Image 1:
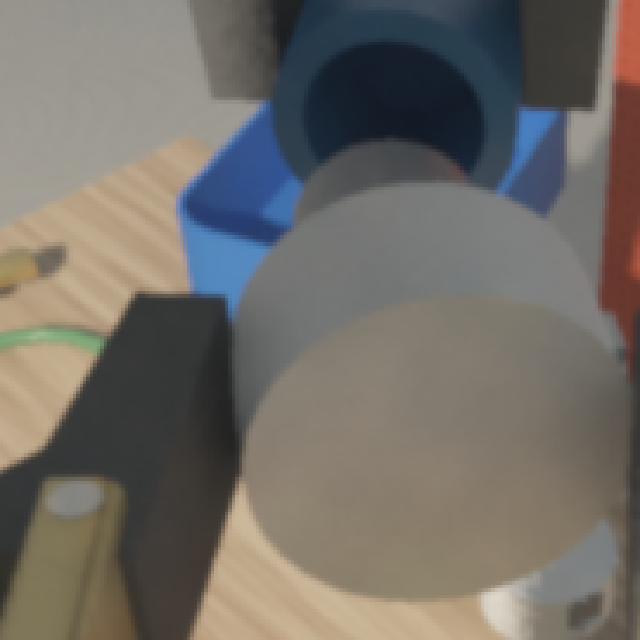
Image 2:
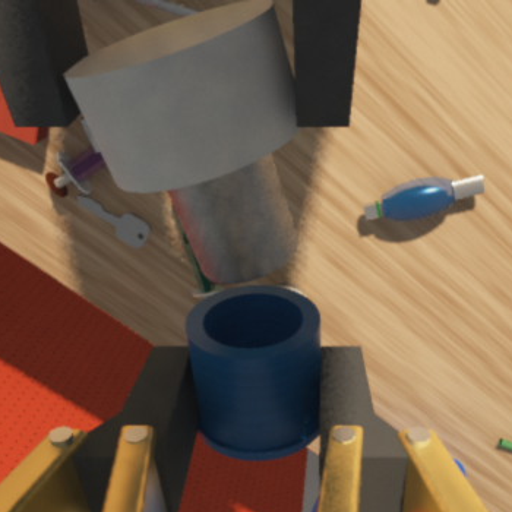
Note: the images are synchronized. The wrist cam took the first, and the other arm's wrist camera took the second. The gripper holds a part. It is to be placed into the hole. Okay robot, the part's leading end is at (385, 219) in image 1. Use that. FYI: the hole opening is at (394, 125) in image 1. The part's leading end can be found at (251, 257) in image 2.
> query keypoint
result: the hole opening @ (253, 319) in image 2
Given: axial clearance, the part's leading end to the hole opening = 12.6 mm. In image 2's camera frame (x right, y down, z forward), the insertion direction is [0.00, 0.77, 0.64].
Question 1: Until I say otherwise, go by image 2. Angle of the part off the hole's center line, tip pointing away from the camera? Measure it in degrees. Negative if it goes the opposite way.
-2
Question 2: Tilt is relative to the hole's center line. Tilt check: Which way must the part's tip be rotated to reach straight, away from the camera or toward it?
The tip must be rotated 2° away from the camera.
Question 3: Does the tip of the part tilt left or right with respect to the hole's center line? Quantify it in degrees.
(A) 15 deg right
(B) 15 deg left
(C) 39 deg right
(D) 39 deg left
A
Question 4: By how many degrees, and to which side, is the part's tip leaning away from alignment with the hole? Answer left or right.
15 degrees, right
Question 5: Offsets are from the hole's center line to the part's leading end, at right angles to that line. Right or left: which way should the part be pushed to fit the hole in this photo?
It should be pushed to the left.
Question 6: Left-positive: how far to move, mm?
0.8 mm
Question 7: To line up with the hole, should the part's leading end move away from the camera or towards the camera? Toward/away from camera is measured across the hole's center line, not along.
Towards
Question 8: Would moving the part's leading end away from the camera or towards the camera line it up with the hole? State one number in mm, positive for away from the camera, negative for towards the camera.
-6.1
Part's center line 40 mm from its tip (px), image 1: (436, 420)
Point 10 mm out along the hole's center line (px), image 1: (384, 165)
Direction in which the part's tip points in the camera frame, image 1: [-0.24, -0.63, 0.74]
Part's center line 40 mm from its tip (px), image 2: (182, 74)
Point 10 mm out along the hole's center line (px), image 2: (249, 281)
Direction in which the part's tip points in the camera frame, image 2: [0.26, 0.74, 0.62]
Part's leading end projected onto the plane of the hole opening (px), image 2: (255, 305)
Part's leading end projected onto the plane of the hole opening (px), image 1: (397, 168)
